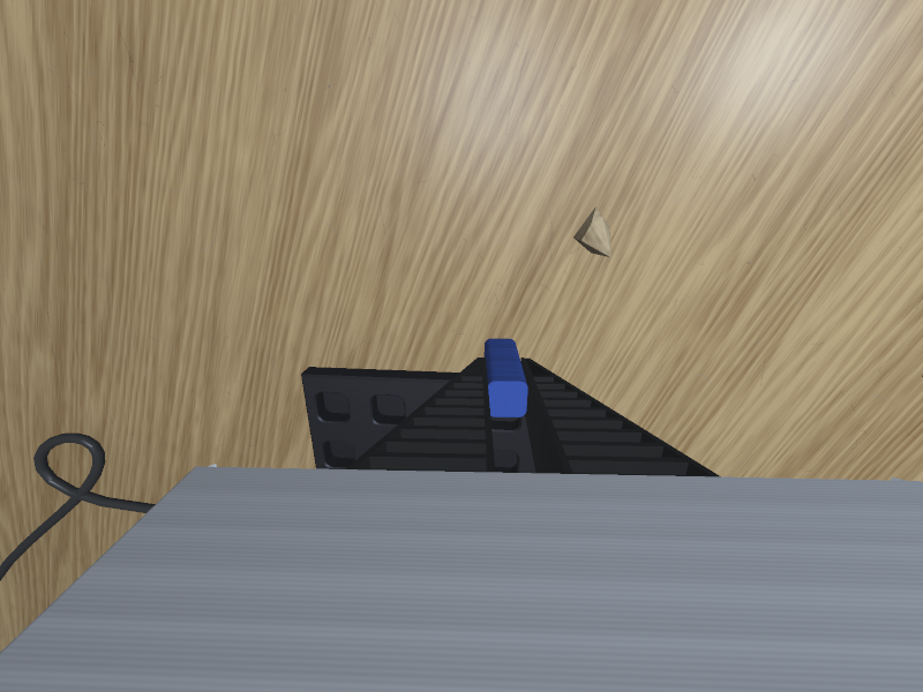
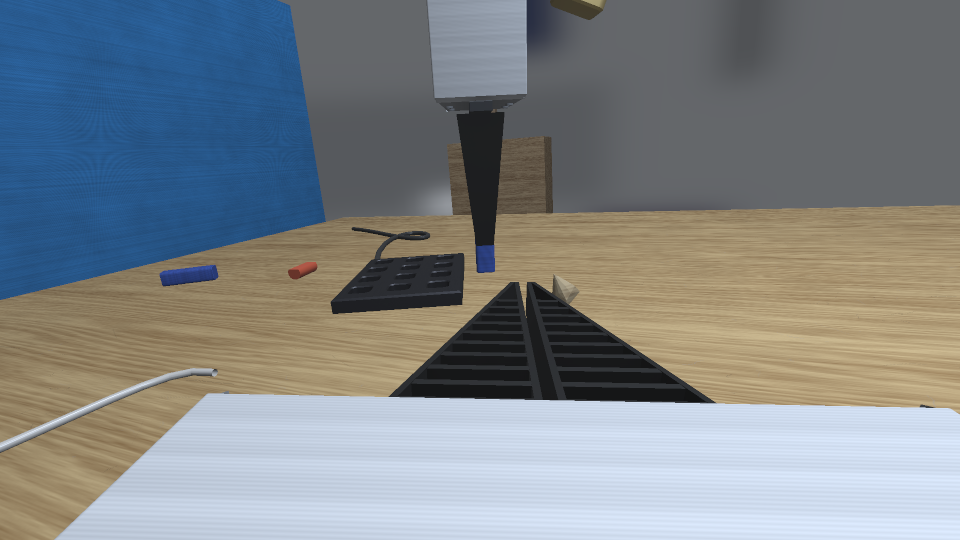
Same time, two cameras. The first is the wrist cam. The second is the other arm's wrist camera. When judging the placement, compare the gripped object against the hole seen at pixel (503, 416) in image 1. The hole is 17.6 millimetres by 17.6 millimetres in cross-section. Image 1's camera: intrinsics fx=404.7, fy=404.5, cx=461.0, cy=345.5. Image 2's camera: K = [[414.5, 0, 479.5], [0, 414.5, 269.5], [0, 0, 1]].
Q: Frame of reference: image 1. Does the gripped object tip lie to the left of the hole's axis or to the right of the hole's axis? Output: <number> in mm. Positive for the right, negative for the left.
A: -2.0

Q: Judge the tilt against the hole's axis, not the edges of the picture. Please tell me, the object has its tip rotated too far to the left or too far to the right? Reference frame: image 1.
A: Too far to the left.

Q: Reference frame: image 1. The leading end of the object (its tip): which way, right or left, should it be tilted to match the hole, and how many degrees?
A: Right, 3.6°

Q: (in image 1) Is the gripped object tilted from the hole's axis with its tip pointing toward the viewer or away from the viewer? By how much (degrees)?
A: 1.0° away

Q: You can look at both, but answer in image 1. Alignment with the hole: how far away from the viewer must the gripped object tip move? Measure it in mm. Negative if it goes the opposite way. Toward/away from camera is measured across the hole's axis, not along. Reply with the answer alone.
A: 38.6

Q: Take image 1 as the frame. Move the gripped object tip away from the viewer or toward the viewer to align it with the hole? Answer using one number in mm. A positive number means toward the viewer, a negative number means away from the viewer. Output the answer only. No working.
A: -38.6
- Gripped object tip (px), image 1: (499, 353)
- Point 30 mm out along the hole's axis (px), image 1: (503, 450)
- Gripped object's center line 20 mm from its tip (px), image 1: (502, 370)
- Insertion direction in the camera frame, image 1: [0.10, -0.36, 0.93]
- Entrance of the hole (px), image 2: (437, 284)
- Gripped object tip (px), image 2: (485, 269)
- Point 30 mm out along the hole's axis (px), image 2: (434, 246)
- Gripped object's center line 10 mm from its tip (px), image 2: (485, 257)
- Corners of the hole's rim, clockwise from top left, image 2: (427, 281), (449, 280), (448, 286), (425, 288)
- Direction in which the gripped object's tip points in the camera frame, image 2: [0.05, 0.95, 0.32]
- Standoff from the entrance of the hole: 8.0 mm
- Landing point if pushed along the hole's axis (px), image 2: (486, 279)
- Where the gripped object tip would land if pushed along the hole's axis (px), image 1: (499, 346)
